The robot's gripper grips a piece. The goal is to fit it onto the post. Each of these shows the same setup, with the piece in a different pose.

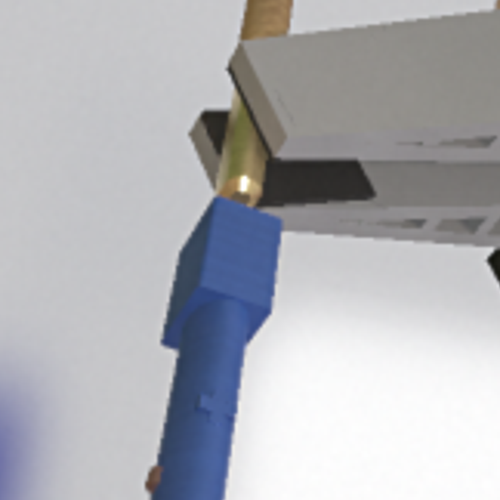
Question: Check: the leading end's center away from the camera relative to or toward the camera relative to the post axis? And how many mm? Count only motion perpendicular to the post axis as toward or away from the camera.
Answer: 0.0 mm
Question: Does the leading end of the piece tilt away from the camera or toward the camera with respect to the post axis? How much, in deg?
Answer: 0°
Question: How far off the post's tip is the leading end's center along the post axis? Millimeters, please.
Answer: 5.3 mm

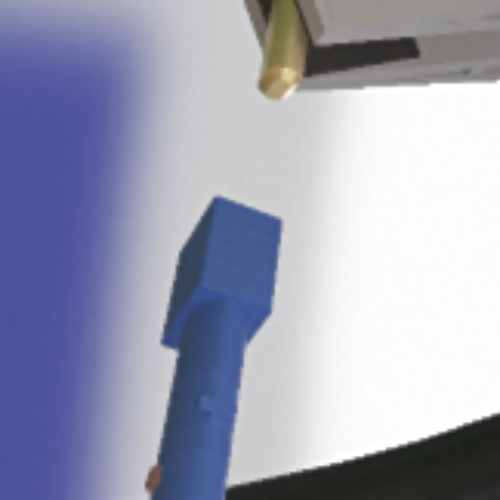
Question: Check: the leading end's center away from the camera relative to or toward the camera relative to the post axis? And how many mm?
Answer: toward, 2.6 mm
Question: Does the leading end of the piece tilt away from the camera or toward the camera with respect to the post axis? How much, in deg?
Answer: away, 20°
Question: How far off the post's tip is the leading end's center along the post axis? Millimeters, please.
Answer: 23.8 mm
